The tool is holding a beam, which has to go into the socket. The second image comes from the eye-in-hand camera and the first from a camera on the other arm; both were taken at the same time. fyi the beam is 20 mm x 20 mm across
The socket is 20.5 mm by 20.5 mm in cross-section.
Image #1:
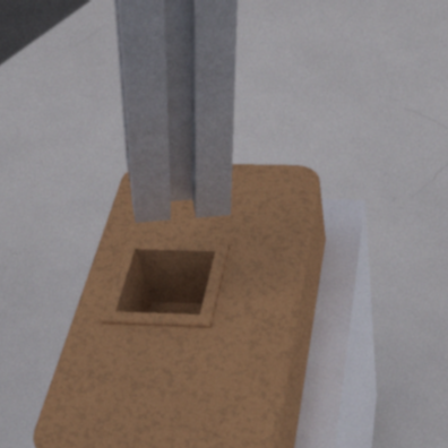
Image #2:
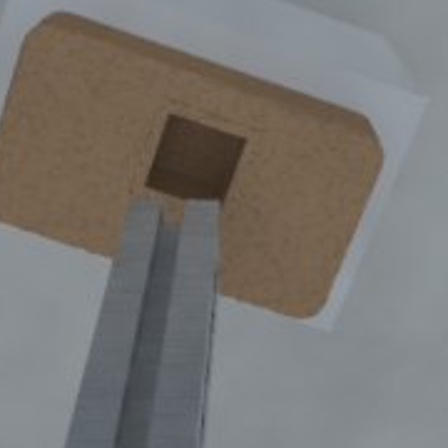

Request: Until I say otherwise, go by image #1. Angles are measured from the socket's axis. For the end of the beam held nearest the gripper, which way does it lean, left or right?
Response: right

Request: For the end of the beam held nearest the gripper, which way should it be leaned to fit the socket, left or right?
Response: left

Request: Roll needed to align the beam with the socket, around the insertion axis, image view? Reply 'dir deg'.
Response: cw 19

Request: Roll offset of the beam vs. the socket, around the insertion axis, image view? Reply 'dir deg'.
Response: ccw 19

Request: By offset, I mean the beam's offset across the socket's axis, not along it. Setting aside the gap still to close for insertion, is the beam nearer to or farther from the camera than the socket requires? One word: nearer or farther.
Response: nearer

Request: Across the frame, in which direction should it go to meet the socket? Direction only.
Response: left
